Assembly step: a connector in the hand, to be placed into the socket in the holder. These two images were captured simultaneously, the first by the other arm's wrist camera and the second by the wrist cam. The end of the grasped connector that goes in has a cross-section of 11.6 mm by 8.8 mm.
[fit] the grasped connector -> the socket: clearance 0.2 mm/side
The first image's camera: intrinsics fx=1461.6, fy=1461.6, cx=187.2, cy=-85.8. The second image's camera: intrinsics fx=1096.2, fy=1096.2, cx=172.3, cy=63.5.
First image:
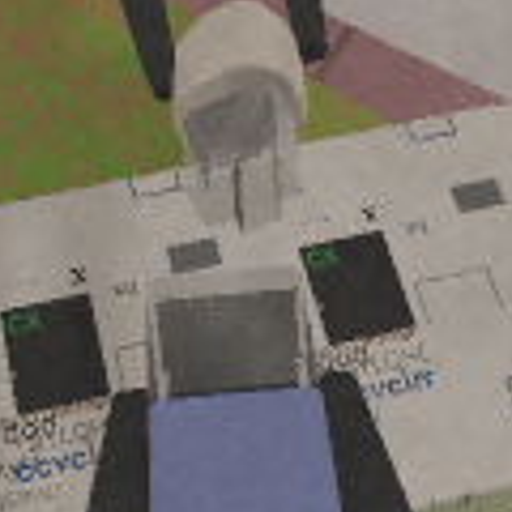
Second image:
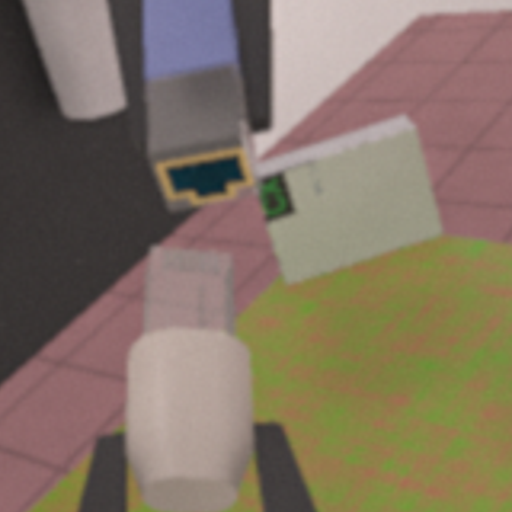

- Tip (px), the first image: (242, 190)
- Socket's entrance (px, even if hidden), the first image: (228, 330)
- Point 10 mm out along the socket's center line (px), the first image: (222, 266)
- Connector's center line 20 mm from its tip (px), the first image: (238, 93)
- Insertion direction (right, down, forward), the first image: [0.04, 0.42, -0.91]
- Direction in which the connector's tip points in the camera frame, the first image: [-0.01, 0.43, -0.90]
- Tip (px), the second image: (188, 262)
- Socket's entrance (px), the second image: (205, 174)
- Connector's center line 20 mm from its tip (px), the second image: (189, 389)
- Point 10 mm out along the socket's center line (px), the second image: (209, 224)
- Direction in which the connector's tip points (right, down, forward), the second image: [0.01, -0.69, 0.72]
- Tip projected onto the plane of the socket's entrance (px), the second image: (182, 164)
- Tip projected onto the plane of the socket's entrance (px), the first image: (255, 302)
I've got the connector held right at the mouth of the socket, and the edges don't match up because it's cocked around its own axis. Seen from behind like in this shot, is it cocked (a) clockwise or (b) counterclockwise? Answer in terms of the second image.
a
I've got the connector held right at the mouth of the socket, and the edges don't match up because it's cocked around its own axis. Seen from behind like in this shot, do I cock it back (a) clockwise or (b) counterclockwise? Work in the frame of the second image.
b
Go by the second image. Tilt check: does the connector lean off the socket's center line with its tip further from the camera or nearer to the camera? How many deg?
0.4 deg nearer
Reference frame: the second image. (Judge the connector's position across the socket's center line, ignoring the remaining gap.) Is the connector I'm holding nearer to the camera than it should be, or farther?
It's nearer than it should be.
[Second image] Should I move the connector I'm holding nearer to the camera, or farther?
I should move it farther.
